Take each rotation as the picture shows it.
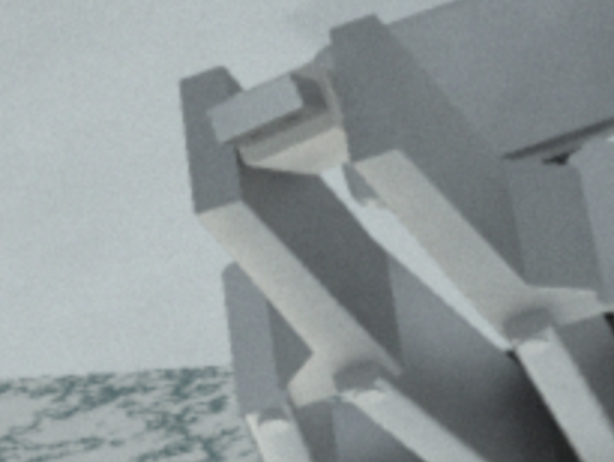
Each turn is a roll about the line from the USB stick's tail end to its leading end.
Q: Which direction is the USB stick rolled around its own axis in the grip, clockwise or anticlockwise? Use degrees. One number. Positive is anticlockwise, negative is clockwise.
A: 6
